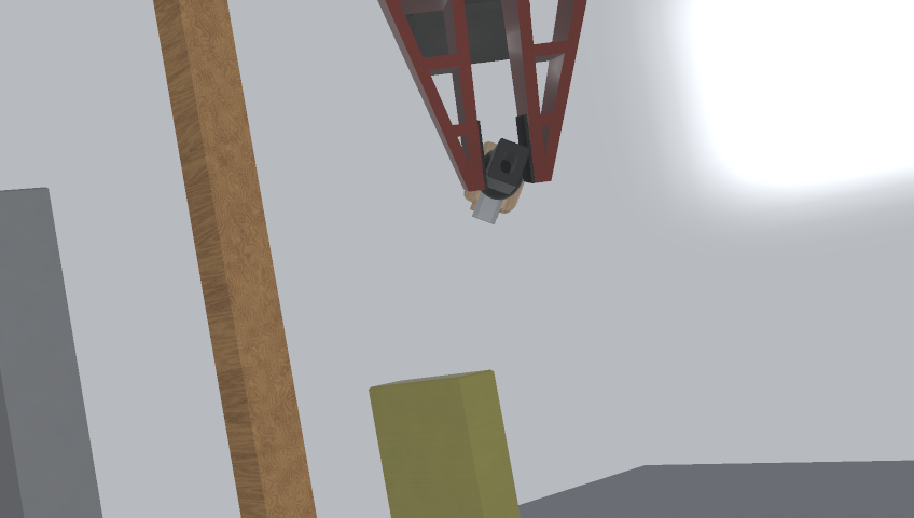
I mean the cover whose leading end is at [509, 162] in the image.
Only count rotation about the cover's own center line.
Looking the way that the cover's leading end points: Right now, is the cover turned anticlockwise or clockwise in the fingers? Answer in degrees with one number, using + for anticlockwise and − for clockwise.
+28
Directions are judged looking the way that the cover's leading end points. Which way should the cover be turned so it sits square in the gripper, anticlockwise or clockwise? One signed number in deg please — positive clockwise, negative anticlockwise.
+28
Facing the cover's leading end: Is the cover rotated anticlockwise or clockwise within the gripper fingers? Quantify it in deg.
clockwise, 28°
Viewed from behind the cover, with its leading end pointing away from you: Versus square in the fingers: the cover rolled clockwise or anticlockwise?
anticlockwise
